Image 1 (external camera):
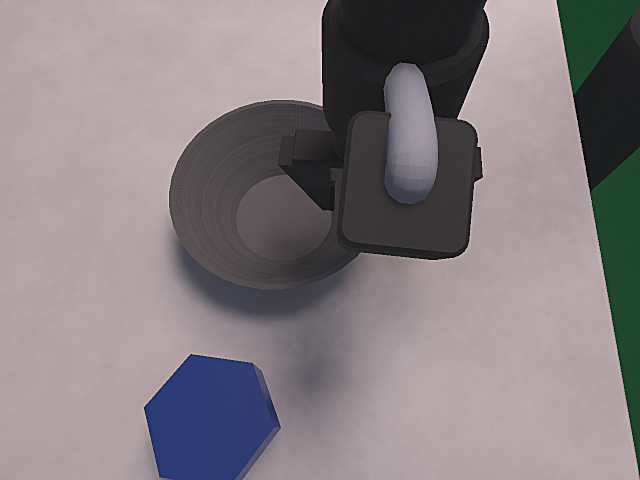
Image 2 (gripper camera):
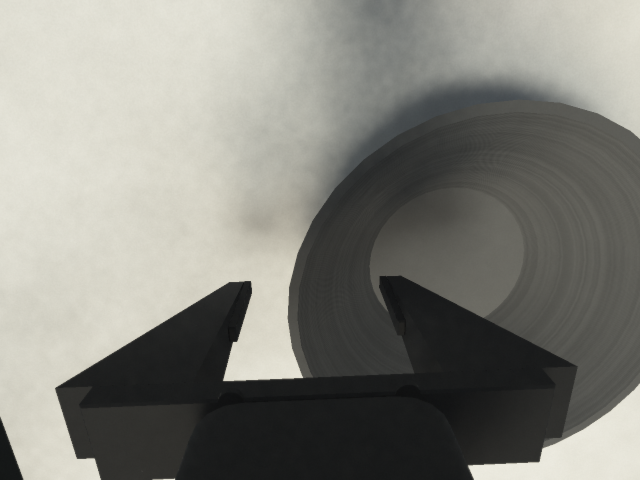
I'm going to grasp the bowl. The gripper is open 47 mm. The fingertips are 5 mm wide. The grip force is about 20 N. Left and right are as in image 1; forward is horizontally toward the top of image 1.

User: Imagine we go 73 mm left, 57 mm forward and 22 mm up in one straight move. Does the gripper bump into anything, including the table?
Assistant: Yes.
